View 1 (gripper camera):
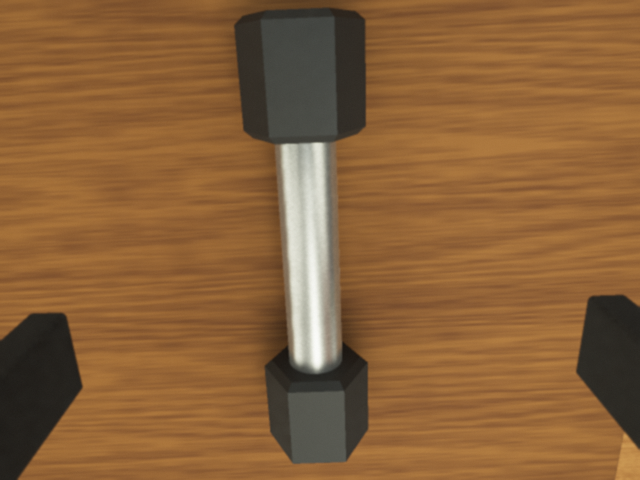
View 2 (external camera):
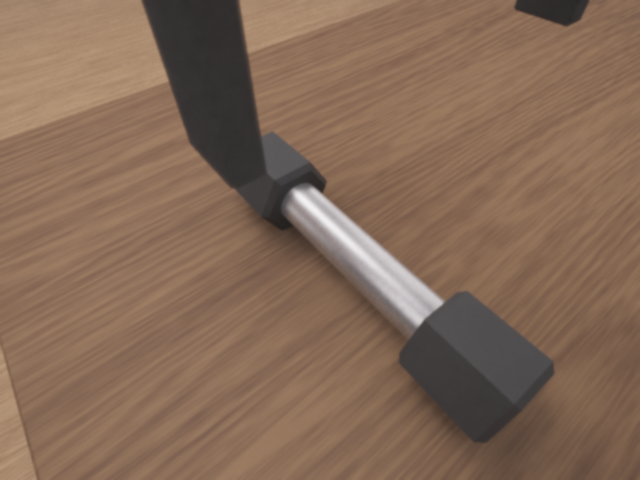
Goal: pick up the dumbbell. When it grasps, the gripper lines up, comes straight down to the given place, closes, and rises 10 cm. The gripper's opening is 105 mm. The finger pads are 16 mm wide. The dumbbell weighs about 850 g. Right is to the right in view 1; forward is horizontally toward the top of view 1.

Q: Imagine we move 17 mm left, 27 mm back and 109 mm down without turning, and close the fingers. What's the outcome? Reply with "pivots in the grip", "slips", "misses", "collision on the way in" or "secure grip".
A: secure grip

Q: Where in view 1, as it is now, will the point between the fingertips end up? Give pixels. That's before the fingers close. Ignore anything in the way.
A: (283, 262)

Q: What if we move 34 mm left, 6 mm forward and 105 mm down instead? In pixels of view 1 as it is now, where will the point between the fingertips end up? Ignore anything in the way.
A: (237, 189)

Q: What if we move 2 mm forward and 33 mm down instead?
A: (325, 271)

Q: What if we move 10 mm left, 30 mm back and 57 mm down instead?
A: (292, 328)

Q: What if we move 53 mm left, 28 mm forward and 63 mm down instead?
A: (151, 153)
